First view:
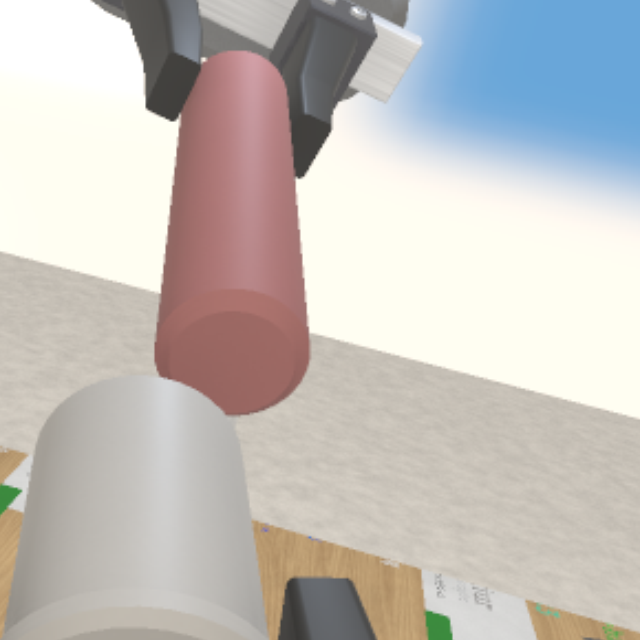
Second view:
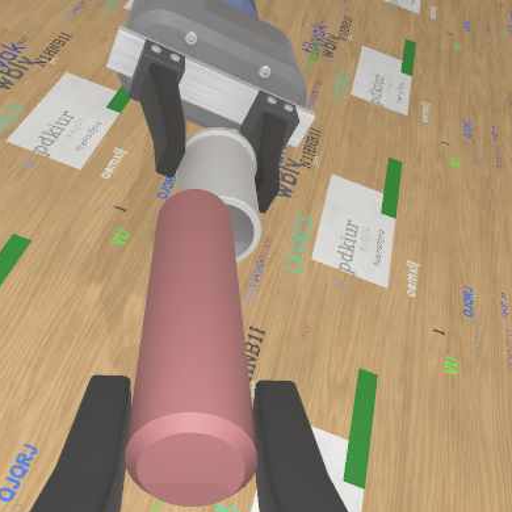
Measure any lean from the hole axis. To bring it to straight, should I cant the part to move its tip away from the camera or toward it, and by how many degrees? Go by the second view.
Tip toward the camera, 9°

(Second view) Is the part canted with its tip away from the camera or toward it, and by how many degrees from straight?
Tip away from the camera, 9°

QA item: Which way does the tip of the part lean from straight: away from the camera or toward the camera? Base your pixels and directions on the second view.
The tip leans 9° away from the camera.

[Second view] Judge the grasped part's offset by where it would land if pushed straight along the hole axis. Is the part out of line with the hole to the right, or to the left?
left

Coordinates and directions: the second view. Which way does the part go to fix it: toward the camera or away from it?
Away from the camera, 12 mm.

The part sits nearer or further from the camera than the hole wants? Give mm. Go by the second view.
Nearer, 12 mm.
